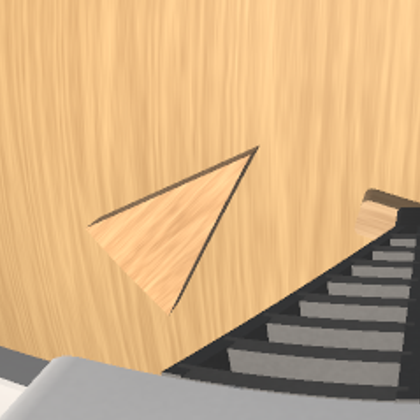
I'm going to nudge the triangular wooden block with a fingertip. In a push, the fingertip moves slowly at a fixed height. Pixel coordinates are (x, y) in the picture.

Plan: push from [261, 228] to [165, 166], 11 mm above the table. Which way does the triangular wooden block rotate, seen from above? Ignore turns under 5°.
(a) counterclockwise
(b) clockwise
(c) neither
a
